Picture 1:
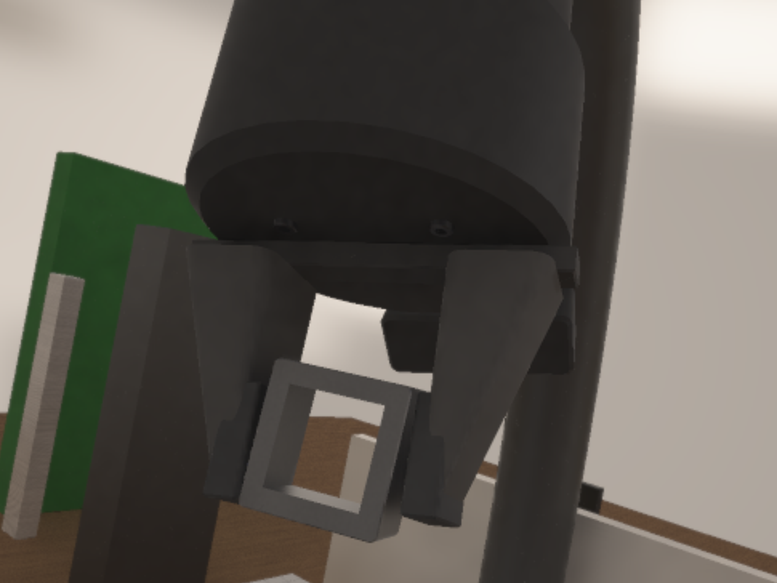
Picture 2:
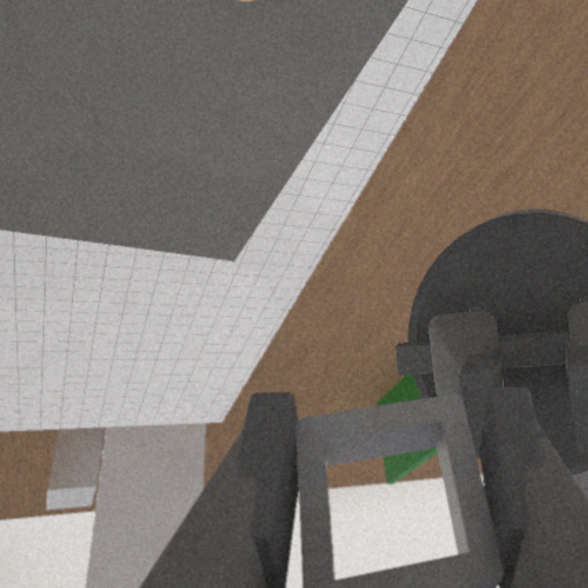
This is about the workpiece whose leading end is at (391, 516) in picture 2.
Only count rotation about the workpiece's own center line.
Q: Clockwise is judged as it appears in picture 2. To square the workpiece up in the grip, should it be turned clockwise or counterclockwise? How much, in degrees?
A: Clockwise, 9°
